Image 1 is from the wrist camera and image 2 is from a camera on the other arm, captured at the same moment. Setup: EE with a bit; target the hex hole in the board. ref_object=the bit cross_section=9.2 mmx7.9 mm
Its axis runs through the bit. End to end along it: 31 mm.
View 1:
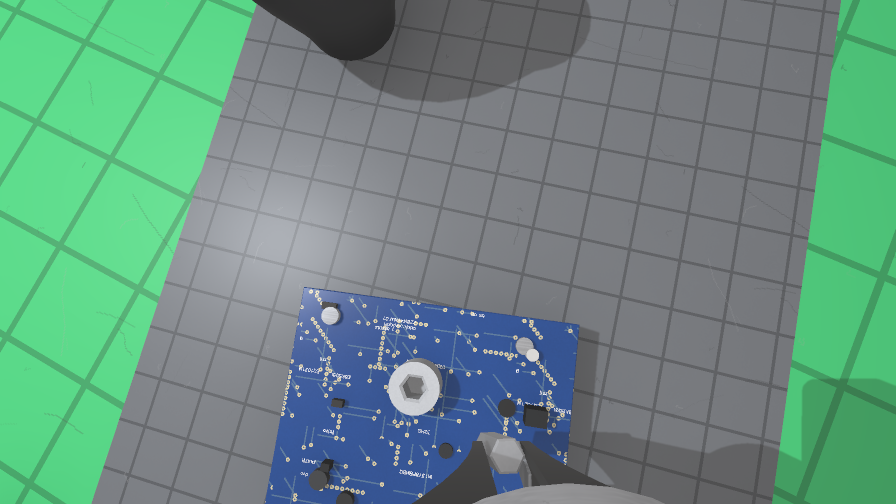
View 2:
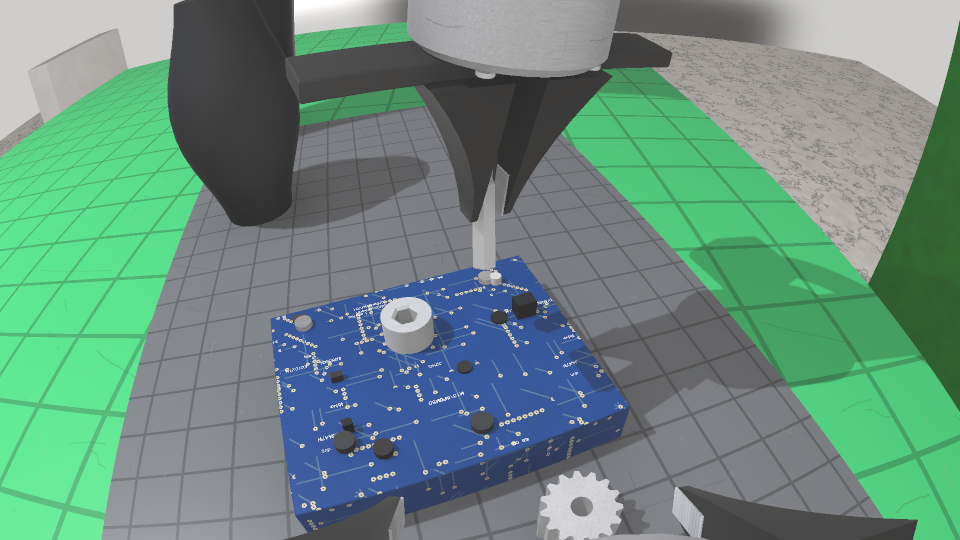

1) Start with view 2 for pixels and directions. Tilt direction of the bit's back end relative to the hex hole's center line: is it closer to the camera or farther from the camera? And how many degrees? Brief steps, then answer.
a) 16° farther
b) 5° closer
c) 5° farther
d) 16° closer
Leading end at [484, 266]
20 mm back along its center line: [483, 212]
If it were straight, that would be at [483, 219]
The difference has a component of 8.5 px farther from the camera
At about 1.57 px/mm, that's 8.5 / 1.57 = 5.4 mm
Its back end leans asin(5.4 / 20) = 16° that way, so its leading end points closer to the camera
Answer: a

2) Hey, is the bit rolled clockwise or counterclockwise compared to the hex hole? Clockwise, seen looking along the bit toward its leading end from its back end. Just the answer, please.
Counterclockwise

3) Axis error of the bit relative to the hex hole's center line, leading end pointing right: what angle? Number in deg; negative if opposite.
-2
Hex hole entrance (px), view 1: [413, 388]
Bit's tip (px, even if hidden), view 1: [487, 445]
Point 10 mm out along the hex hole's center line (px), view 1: [409, 394]
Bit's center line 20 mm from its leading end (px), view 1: [499, 451]
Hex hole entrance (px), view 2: [405, 314]
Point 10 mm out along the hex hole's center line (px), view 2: [402, 294]
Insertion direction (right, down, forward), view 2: [0.03, 0.79, 0.62]
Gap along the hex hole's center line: 21.4 mm
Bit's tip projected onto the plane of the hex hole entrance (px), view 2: [485, 309]
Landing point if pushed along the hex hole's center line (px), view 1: [486, 426]

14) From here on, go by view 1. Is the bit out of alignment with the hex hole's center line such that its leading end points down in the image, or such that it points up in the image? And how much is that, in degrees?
14° down
